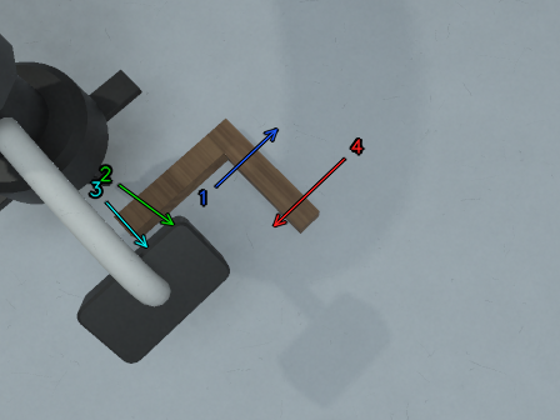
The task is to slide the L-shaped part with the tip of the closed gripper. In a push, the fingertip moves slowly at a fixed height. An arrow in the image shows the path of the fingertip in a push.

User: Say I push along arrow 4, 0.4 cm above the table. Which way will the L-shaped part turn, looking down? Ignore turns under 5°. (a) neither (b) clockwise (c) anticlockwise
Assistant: b
